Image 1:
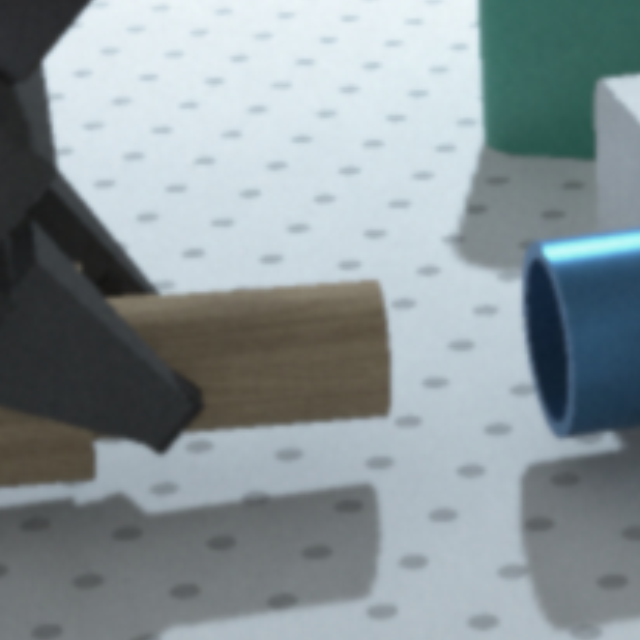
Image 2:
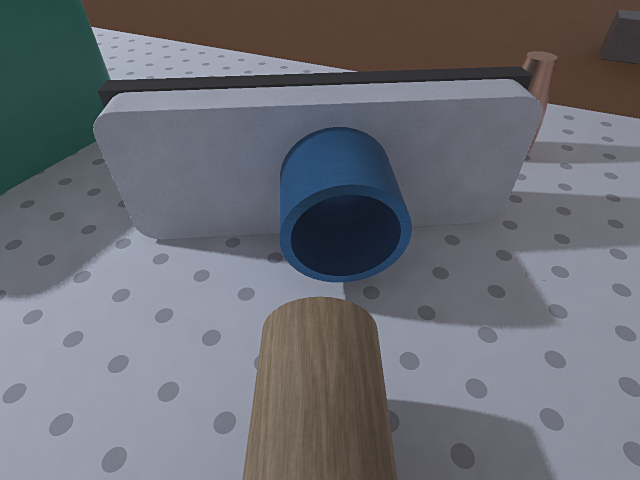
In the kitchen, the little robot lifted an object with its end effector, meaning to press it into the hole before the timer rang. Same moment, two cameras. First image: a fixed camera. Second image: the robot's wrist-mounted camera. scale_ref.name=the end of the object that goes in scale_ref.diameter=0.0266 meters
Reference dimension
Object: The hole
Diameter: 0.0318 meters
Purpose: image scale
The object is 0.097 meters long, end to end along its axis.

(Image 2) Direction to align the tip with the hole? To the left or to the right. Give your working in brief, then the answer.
Tip at x=320, y=334, hole at x=345, y=239
Gap along the axis ≈ 30.3 mm
Pushed straight in, it lands at x=312, y=244
Its miss has a component of 33.5 px to the left
Scale that way ≈ 3.47 px/mm
Offset = 33.5 / 3.47 = 9.7 mm
=> right
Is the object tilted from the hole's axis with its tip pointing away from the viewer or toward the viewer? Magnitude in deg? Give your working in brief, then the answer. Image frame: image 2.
Tip at x=320, y=334
20 mm back along its center line: x=320, y=421
If it were straight, that would be at x=327, y=422
The difference has a component of 1.9 px toward the viewer
At about 2.11 px/mm, that's 1.9 / 2.11 = 0.9 mm
Its rear end leans asin(0.9 / 20) = 3° that way, so its tip points away from the viewer
=> 3° away
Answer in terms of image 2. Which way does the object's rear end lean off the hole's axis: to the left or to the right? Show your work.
Tip at x=320, y=334
20 mm back along its center line: x=320, y=421
If it were straight, that would be at x=327, y=422
The difference has a component of 6.7 px to the left
At about 5.15 px/mm, that's 6.7 / 5.15 = 1.3 mm
Its rear end leans asin(1.3 / 20) = 4° that way, so its tip points to the right
=> left
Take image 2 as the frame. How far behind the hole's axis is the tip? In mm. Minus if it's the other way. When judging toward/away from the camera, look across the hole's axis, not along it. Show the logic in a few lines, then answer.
Image 2: tip at x=320, y=334, hole at x=345, y=239
Image 1: tip at x=381, y=348, hole at x=547, y=340
Let g be the gap along the axis, d the offset away from image 2's camera, and s the offset to the right in image 2
s ≈ -9.7 mm
In image 2 it looks 20.7 mm out along the axis: 0.69 g + 0.72 d + 0.04 s = 20.7
In image 1 it looks -3.0 mm across the axis (down is positive): 0.94 d + 0.33 s = -3.0
Solving: g = 30.3 mm, d = 0.2 mm
=> 0.2
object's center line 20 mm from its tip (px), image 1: x=277, y=356
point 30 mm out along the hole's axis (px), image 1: x=393, y=362
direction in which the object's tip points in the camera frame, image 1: [0.98, -0.07, 0.19]
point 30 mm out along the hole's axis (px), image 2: x=361, y=327
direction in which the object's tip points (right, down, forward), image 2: [0.00, -0.66, 0.75]
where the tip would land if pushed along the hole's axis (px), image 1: x=534, y=326
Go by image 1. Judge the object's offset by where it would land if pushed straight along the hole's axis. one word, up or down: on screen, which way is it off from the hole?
up
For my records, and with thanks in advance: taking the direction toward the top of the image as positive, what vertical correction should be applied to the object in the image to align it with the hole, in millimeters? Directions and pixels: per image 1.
-3.0 mm
